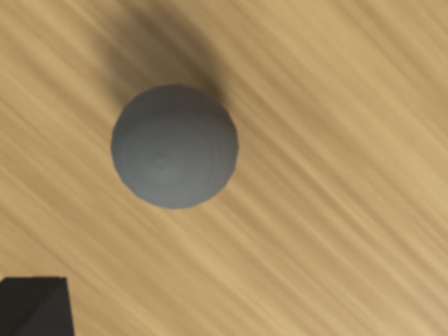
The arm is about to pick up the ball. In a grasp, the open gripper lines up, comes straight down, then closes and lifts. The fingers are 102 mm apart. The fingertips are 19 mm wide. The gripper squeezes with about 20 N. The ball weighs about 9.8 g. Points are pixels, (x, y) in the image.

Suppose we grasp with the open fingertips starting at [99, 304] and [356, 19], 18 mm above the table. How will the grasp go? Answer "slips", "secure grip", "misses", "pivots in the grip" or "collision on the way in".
secure grip
